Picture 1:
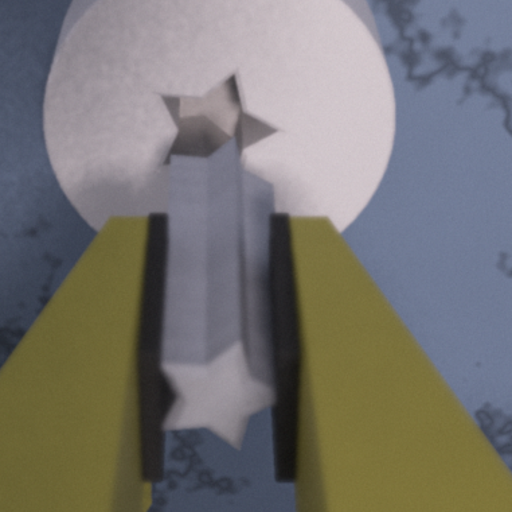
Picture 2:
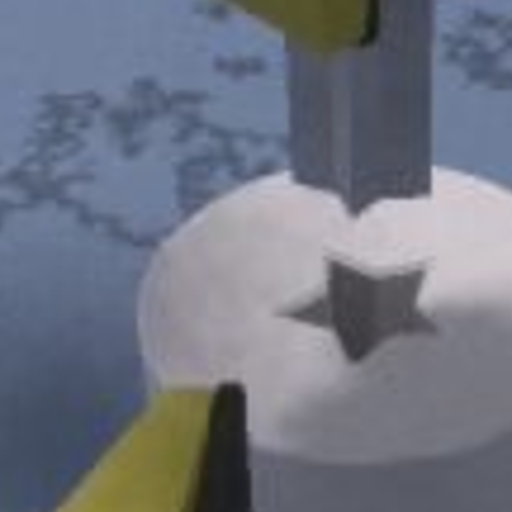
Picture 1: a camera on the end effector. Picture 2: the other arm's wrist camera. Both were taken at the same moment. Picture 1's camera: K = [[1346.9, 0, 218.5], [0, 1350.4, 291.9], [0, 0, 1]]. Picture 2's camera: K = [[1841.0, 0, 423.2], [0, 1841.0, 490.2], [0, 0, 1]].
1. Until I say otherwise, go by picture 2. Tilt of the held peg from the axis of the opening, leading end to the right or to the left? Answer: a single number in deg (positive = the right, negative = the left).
0
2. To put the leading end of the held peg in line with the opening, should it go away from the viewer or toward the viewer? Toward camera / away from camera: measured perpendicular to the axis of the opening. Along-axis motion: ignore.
toward
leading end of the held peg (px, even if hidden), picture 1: [217, 181]
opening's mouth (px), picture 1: [214, 133]
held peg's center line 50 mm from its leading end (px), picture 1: [217, 391]
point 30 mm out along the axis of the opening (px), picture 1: [213, 230]
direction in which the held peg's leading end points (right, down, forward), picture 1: [0.00, -0.54, 0.84]
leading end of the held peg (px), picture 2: [365, 182]
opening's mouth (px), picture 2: [367, 303]
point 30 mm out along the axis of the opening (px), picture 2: [363, 84]
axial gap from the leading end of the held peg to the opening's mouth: 17 mm
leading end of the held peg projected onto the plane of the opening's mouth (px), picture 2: [367, 298]
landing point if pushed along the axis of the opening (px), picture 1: [217, 130]
